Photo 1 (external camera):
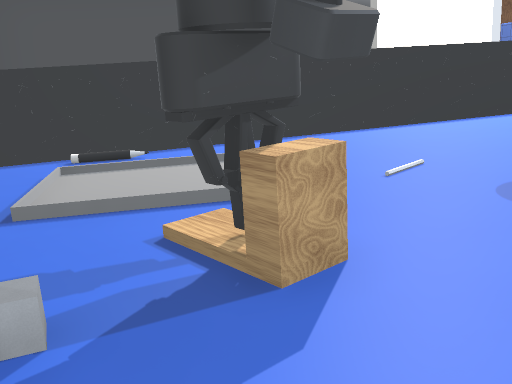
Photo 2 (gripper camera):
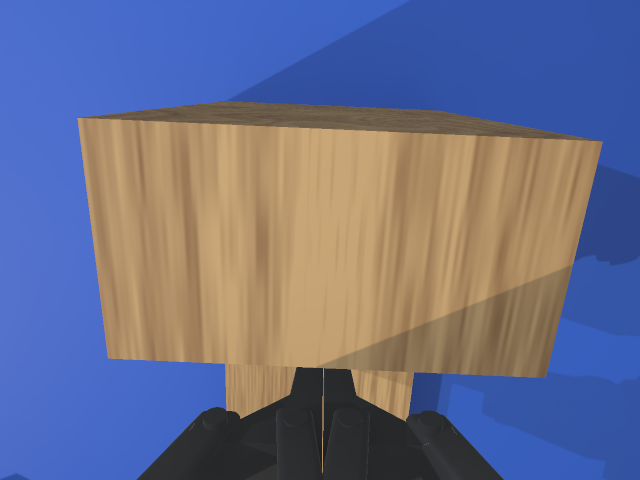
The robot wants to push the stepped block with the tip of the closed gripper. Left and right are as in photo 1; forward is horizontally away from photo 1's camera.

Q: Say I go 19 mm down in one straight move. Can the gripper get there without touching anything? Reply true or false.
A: false
